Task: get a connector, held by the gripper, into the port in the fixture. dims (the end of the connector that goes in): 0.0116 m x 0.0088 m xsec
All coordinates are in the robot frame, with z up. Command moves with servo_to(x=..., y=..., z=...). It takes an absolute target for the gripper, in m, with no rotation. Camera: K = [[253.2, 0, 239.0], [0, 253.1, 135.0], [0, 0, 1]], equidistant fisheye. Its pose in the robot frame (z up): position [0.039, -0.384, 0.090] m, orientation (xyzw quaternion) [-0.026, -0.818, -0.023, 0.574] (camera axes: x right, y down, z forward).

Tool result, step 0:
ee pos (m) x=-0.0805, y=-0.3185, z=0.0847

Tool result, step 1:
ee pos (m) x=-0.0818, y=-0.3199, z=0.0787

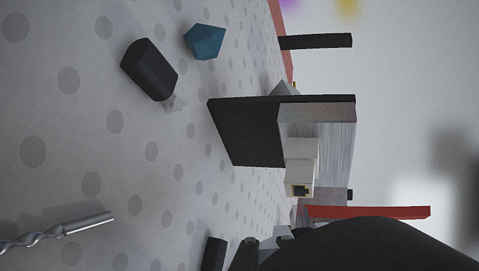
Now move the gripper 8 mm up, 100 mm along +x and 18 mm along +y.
servo_to(x=0.0182, y=-0.3019, z=0.0867)
